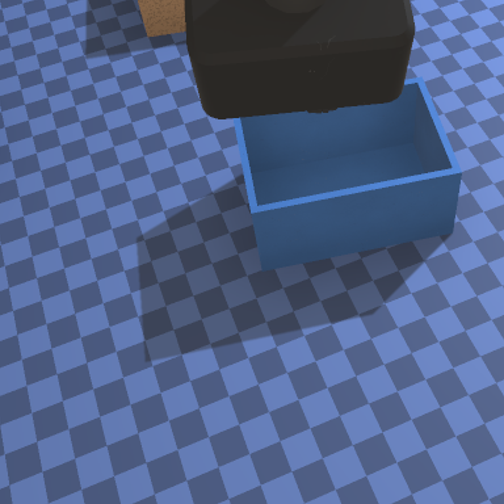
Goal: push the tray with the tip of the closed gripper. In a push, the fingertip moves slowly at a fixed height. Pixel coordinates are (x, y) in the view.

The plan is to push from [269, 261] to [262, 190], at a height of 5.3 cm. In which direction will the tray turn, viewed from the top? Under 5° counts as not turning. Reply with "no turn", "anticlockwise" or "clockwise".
clockwise
